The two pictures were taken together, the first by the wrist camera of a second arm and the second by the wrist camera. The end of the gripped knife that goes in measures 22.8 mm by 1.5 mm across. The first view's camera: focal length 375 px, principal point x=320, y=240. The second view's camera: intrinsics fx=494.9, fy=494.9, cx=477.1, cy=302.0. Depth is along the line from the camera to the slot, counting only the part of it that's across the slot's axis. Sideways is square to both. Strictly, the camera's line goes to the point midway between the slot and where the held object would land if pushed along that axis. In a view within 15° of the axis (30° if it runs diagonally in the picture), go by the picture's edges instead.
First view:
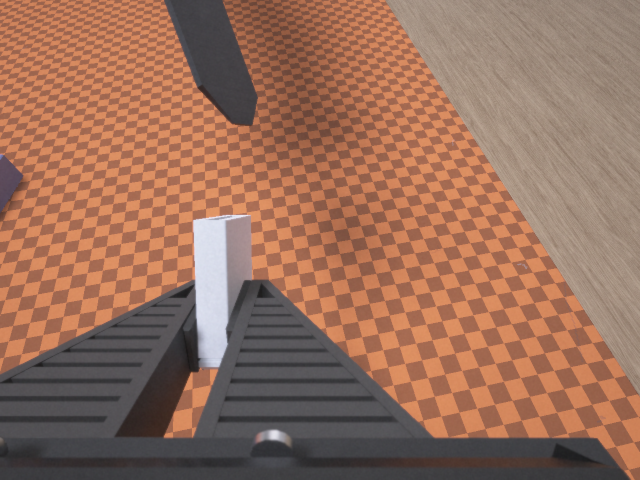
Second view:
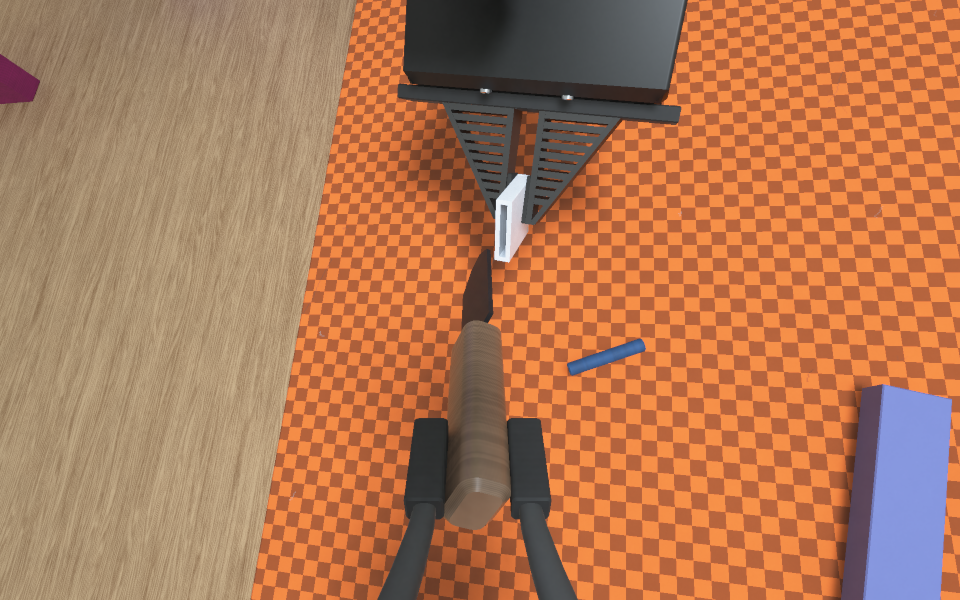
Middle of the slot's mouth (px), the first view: x=226, y=217
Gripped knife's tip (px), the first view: x=242, y=124
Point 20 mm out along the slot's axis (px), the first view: x=224, y=132
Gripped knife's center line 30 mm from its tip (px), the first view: x=197, y=3
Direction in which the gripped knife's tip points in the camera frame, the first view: [0.34, 0.94, 0.08]
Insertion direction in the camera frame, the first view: [0.00, 0.99, 0.10]
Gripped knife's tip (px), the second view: x=476, y=262
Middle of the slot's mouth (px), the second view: x=502, y=231
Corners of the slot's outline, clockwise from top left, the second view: x=500, y=204, x=507, y=205, x=505, y=257, x=498, y=256
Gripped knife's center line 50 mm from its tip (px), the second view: x=475, y=346
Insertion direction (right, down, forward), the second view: [0.34, -0.53, 0.77]
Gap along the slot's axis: 22.4 mm
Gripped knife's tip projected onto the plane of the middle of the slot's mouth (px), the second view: x=494, y=237
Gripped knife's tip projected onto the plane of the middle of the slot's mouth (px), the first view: x=244, y=216
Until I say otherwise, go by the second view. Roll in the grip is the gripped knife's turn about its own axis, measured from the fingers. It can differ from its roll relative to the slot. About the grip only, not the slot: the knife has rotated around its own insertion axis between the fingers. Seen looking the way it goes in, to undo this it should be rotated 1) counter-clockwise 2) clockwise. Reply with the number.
1
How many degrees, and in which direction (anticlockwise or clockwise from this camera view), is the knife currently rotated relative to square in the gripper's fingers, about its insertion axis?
24°, clockwise
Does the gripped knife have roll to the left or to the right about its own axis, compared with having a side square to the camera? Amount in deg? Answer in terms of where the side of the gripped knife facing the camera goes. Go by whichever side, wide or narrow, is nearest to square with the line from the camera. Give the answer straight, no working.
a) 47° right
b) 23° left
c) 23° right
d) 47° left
c
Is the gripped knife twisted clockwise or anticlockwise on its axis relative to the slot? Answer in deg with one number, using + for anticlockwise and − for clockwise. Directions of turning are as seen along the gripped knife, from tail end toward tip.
-24
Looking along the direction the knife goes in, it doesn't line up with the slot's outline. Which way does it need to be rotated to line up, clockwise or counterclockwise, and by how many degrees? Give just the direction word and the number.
counterclockwise 24
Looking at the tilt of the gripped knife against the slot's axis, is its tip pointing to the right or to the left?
Left
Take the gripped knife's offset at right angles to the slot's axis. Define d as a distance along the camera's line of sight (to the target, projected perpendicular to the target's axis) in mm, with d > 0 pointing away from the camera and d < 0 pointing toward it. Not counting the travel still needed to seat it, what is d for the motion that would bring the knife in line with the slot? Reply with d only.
-4.9
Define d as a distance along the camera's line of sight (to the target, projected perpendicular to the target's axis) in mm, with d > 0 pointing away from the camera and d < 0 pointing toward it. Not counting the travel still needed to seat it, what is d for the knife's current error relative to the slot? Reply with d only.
4.9
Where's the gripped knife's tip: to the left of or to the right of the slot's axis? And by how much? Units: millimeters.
Left, 1.4 mm
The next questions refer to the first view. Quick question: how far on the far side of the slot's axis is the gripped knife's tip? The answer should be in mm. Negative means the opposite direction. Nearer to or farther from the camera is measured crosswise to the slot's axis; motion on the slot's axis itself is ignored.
2.6
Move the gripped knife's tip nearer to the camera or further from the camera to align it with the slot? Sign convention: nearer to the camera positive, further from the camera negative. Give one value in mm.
2.6
